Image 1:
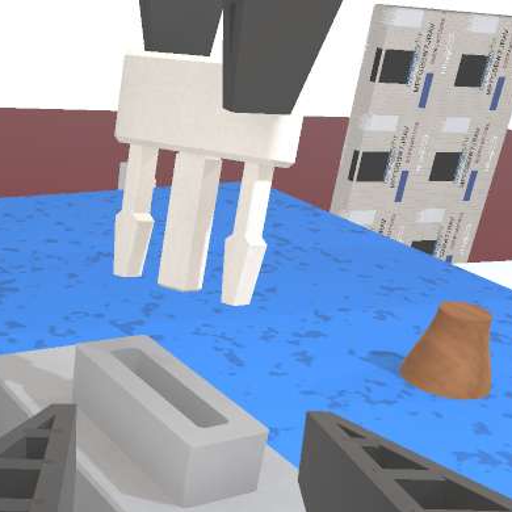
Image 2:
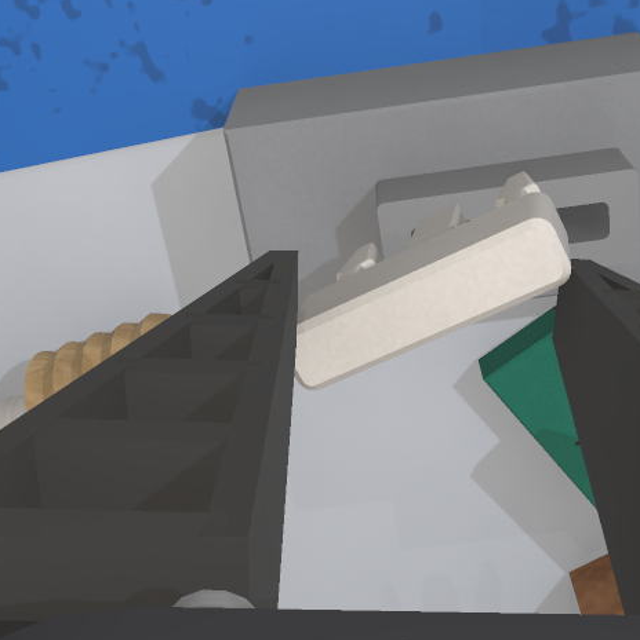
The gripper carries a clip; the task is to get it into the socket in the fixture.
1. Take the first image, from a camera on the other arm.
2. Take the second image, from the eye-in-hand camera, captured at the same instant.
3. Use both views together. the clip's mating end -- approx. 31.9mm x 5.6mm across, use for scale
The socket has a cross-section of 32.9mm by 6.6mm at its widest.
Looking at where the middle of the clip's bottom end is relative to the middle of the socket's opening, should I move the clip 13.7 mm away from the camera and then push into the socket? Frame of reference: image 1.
Not yet. That move goes the wrong way. Swing the clip's rear end 11° towards the camera, pivoting on its leading end. Twist it 20° clockwise, as seen from its rear end. Shift the clip 13.7 mm towards the camera. Then guide it straight in.
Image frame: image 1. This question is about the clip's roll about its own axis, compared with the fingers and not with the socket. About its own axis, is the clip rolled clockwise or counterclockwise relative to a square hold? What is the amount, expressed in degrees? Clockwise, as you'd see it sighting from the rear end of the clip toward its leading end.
counterclockwise, 30°
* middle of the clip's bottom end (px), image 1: (179, 288)
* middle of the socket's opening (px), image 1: (166, 384)
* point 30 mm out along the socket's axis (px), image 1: (187, 224)
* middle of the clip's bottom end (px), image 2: (446, 227)
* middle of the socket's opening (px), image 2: (510, 233)
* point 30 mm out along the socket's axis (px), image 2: (540, 308)
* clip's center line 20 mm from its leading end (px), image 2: (434, 263)
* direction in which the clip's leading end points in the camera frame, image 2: [0.15, -0.34, 0.93]
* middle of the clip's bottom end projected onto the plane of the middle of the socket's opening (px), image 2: (438, 198)
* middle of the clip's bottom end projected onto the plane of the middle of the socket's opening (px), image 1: (170, 354)
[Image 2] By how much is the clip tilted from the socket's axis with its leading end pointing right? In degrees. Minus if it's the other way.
+7
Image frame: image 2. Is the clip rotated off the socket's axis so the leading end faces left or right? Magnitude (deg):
right, 7°
